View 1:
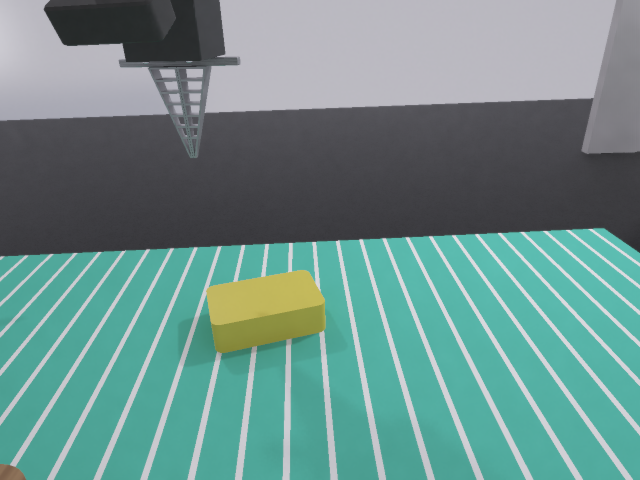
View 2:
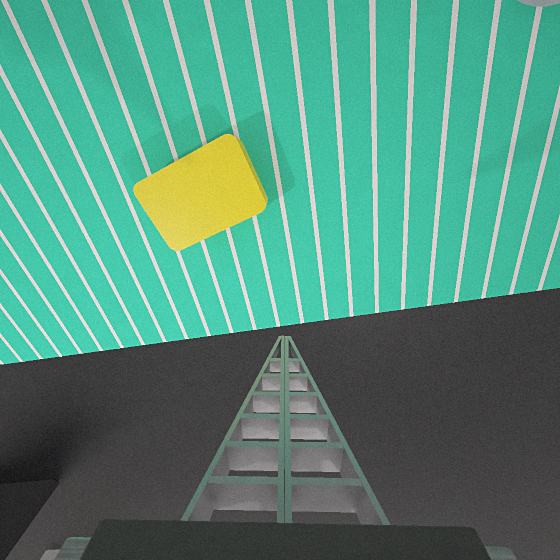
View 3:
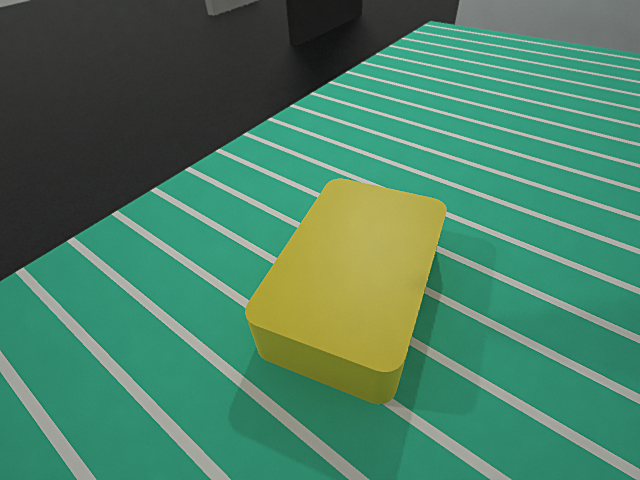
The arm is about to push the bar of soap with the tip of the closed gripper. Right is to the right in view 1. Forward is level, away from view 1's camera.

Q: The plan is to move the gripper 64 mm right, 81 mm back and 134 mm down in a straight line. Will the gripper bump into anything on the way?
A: Yes
